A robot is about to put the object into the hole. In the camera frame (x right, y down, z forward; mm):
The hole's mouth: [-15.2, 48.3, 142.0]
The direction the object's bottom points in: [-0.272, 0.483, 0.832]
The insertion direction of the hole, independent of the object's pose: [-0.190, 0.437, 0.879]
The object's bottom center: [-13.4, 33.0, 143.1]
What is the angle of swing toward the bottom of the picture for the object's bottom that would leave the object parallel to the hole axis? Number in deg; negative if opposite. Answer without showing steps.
-3.5
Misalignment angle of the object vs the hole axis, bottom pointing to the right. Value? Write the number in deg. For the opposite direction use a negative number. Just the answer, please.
-4.8
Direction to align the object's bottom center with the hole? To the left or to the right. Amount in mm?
left, 0.6 mm
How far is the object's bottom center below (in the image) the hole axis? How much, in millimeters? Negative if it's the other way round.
-14.2
